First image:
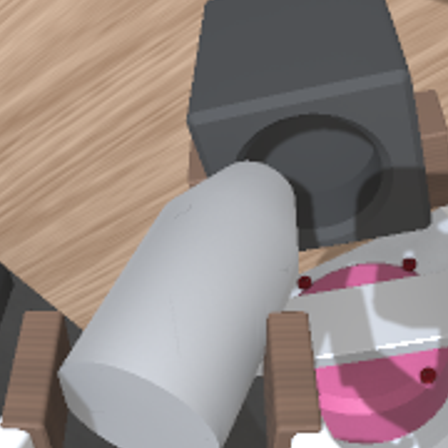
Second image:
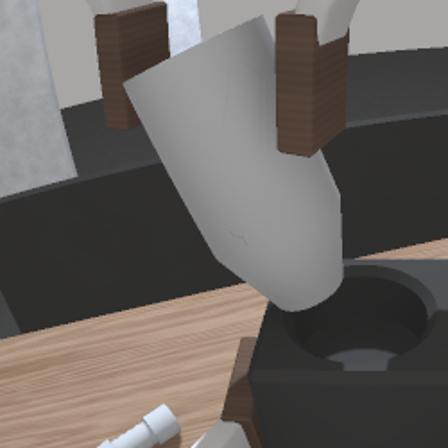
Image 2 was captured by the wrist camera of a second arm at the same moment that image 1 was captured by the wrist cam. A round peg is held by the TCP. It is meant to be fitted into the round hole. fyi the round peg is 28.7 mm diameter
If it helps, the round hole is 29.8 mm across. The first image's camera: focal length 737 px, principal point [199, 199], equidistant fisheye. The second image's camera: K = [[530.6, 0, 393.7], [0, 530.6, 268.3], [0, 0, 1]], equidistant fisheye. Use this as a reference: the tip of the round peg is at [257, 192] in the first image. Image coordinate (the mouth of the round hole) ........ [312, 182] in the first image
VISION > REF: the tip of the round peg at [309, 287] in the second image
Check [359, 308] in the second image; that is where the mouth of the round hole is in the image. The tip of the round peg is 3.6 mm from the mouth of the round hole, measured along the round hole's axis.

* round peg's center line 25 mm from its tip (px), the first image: [210, 280]
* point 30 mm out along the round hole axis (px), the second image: [353, 182]
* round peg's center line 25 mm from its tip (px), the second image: [259, 189]
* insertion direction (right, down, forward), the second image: [0.00, 0.82, 0.57]
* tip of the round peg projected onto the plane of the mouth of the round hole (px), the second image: [310, 300]
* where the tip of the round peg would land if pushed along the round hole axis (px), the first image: [257, 181]

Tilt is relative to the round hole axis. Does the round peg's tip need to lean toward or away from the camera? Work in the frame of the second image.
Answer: It needs to lean away from the camera.

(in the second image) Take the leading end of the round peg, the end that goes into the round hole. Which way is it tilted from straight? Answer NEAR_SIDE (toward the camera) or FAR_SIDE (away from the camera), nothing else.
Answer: NEAR_SIDE

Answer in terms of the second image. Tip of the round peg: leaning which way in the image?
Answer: Right

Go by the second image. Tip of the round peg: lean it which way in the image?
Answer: Left

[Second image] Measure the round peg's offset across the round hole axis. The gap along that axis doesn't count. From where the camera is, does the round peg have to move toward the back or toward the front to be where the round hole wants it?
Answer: front

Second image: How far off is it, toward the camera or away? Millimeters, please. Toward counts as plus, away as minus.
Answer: -4.4 mm
